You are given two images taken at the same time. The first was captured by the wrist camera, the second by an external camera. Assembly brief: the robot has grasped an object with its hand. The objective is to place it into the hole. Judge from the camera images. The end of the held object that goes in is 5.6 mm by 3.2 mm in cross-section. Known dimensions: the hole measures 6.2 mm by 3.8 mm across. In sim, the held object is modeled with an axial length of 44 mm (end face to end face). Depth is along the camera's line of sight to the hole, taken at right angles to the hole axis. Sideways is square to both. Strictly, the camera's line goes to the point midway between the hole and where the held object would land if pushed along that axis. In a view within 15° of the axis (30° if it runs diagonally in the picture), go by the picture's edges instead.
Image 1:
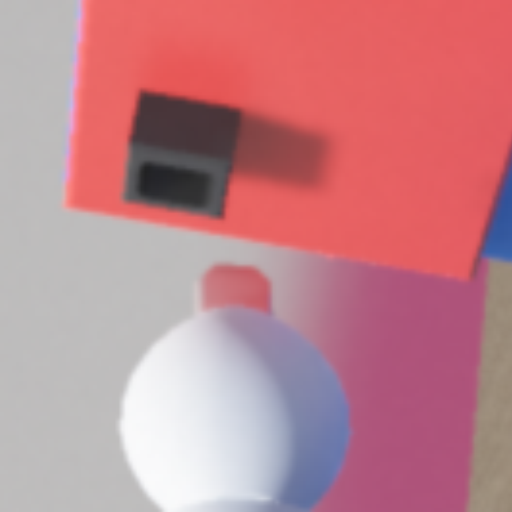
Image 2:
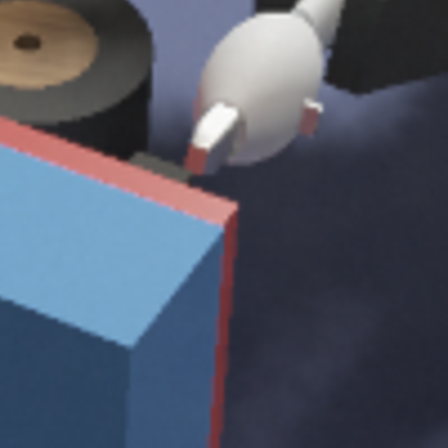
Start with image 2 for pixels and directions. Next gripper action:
Tilt the object's rear end 7 deg closer to the camera, pivoting on its tip. Turn it 6 deg clockwise, as seen from its rear end. Move the object 6 mm closer to the camera. Then guide it straight in.

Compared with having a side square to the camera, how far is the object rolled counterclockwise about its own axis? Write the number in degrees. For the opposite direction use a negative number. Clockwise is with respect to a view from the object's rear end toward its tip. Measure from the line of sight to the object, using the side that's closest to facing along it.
-21
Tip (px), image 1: [232, 274]
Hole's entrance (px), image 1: [175, 185]
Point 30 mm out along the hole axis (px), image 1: [124, 452]
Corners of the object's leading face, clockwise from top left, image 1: [210, 264], [256, 265], [254, 284], [209, 284]
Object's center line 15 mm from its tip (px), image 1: [236, 413]
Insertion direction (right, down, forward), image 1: [0.08, -0.77, 0.63]
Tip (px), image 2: [196, 159]
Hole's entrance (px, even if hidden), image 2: [165, 191]
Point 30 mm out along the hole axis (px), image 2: [295, 29]
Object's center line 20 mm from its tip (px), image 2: [274, 69]
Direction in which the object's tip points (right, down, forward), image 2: [-0.53, 0.45, -0.72]
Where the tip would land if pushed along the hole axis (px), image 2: [142, 226]
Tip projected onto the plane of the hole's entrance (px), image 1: [247, 176]
